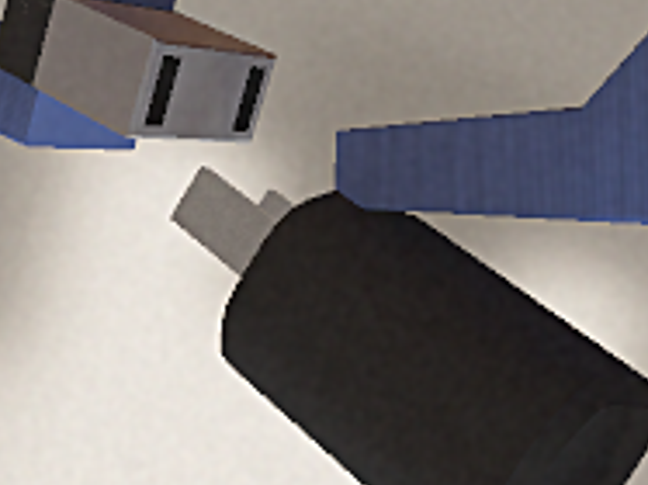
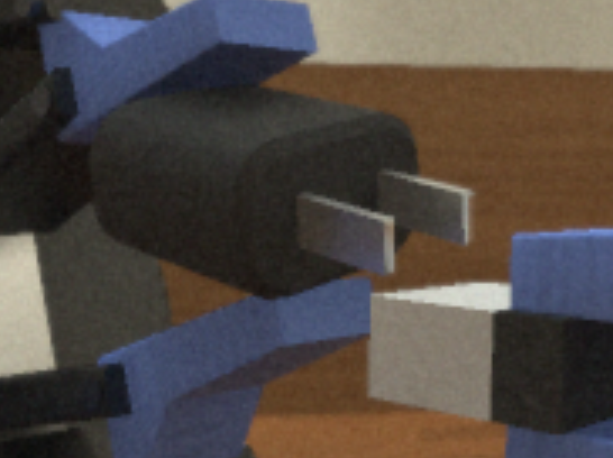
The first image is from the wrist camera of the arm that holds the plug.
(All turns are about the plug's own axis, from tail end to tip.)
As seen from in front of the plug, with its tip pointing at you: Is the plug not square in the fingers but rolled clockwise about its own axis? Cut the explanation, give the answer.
No

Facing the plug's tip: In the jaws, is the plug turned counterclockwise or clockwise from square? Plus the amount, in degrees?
Counterclockwise, 12 degrees

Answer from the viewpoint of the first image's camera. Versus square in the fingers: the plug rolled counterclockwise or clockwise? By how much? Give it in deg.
Clockwise, 12 degrees
